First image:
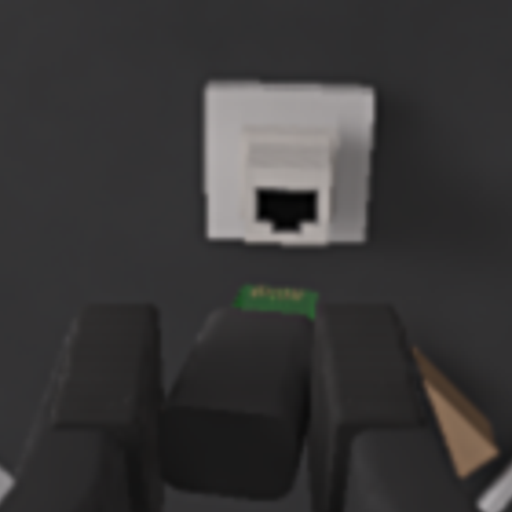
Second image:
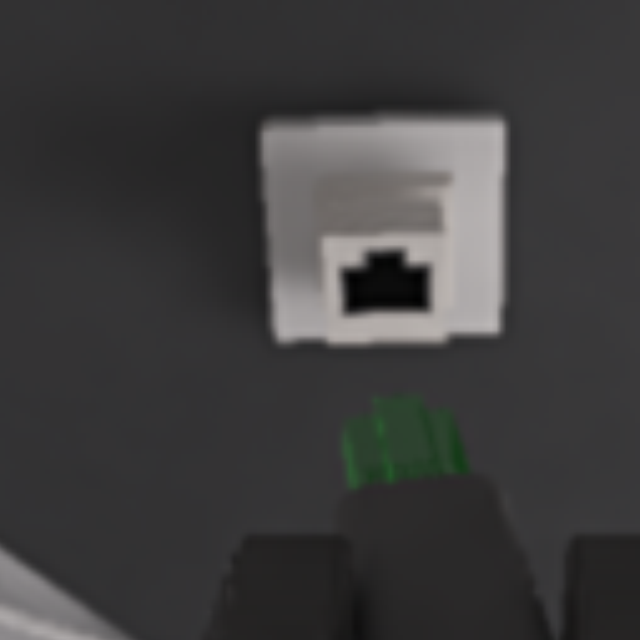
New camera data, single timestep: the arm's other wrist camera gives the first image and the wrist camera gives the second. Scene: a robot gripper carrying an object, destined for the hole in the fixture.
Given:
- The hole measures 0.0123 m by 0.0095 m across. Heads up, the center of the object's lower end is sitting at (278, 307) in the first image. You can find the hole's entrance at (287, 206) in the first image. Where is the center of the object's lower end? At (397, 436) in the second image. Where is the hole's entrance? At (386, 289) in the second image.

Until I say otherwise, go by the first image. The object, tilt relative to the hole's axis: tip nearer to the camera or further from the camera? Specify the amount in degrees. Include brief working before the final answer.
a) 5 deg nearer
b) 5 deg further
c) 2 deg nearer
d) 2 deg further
If it were straight, the object would be seen about 29° from end-on
It's seen about 24° from end-on
Its tail end leans 29 - 24 = 5° nearer to the camera, so its tip points further from the camera
So: b
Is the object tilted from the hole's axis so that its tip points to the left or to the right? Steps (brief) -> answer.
Tip at (278, 307)
30 mm back along its center line: (246, 396)
If it were straight, that would be at (274, 418)
The difference has a component of 28.9 px to the left
At about 7.69 px/mm, that's 28.9 / 7.69 = 3.8 mm
Its tail end leans asin(3.8 / 30) = 7° that way, so its tip points to the right
So: right
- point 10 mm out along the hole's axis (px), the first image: (286, 226)
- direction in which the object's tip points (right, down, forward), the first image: [0.18, -0.51, 0.84]
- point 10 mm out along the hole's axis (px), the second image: (386, 317)
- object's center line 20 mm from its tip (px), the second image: (427, 553)
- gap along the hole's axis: 42.3 mm
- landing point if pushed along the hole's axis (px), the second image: (392, 289)
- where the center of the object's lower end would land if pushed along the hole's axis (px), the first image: (282, 205)
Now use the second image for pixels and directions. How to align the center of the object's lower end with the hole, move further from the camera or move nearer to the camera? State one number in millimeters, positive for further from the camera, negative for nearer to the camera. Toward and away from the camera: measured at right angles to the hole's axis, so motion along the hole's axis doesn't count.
0.0
